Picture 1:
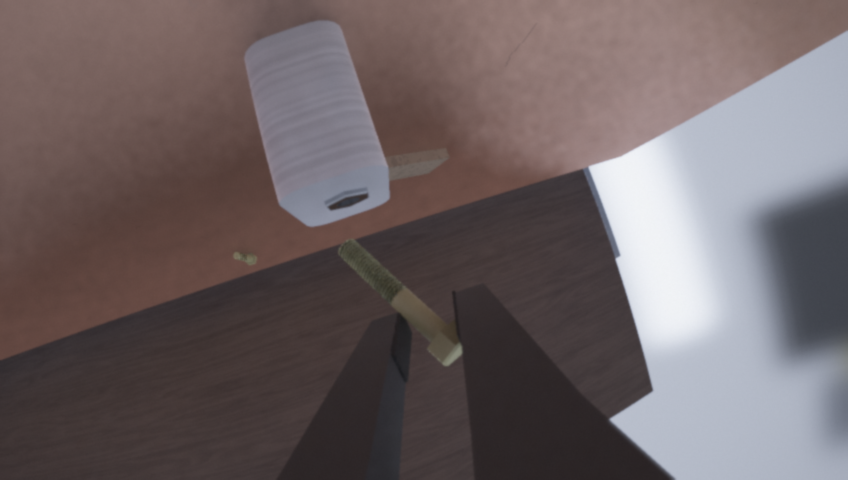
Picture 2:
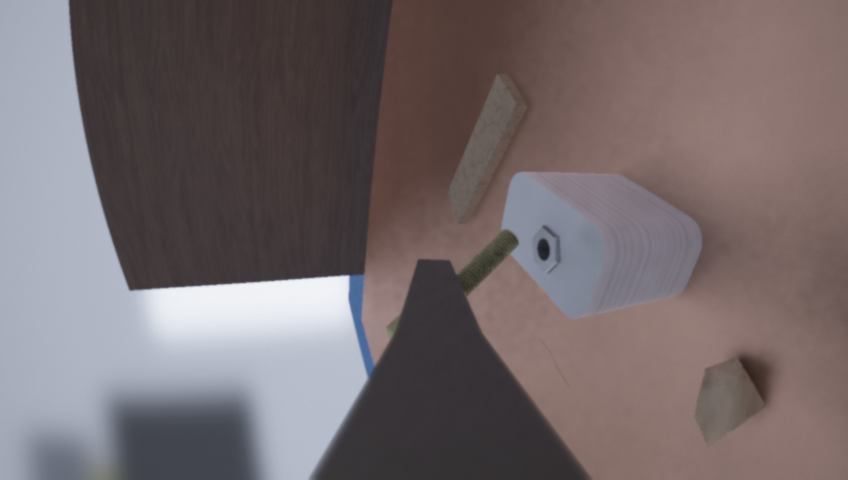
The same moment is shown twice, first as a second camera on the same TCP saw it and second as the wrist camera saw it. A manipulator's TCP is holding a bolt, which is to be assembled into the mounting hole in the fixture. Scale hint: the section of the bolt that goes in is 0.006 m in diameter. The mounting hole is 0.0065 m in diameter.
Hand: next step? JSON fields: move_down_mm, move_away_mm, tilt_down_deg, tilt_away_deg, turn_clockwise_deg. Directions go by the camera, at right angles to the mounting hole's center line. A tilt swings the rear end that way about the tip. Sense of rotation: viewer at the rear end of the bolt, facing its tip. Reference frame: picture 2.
{"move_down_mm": 4.0, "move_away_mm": 1.6, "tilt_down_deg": -34, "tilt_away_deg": 6, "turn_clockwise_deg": 0}
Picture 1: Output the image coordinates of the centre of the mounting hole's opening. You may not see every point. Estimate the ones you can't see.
[348, 202]
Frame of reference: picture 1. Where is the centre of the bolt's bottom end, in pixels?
[346, 247]
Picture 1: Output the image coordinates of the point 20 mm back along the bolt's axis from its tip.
[397, 295]
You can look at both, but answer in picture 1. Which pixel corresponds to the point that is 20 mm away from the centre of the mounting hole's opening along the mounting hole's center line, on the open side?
[371, 272]
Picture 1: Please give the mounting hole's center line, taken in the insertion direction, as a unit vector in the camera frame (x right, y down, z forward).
[-0.33, -0.94, 0.08]
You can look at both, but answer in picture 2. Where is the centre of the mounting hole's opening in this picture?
[543, 249]
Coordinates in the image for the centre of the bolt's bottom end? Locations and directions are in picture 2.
[510, 237]
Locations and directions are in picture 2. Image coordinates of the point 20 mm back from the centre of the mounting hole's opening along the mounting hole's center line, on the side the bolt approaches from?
[480, 255]
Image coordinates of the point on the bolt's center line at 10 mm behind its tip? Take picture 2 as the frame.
[486, 261]
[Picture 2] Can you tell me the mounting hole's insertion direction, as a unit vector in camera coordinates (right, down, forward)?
[0.94, -0.06, 0.34]
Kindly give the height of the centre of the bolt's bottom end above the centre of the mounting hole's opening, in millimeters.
11.3
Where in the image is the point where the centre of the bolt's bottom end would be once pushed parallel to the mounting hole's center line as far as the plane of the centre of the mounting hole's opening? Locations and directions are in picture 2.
[545, 235]
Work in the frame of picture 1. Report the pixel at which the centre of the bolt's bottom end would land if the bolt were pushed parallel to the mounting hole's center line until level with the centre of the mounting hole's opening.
[333, 207]
